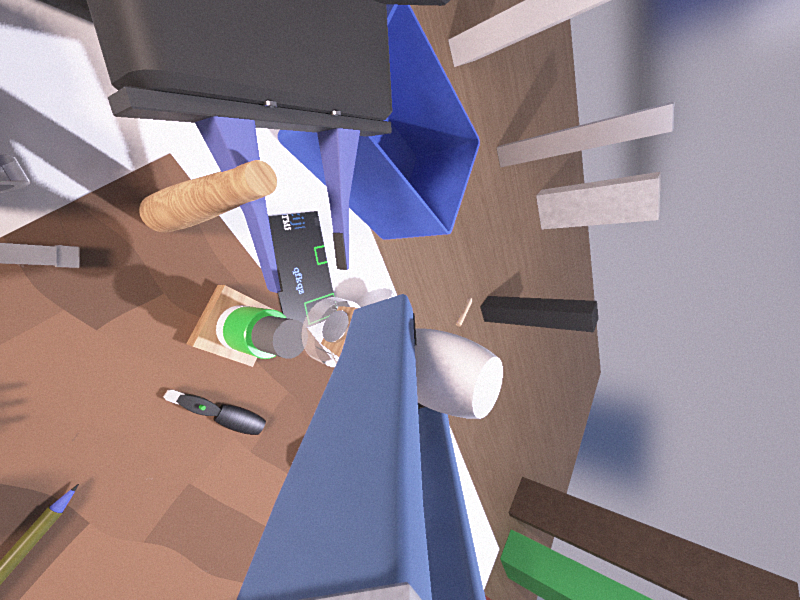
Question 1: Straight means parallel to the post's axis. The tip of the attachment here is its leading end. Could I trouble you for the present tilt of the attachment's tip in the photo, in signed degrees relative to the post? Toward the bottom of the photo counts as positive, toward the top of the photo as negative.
-7.0°

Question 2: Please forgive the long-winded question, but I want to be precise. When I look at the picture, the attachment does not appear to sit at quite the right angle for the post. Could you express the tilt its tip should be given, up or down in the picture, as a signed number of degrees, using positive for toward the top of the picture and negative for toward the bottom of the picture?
-7.0°

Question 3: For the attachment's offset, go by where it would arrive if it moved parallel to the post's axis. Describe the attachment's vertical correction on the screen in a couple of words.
Move it down

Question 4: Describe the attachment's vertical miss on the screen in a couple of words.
Too far up

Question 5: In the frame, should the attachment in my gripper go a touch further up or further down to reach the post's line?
down
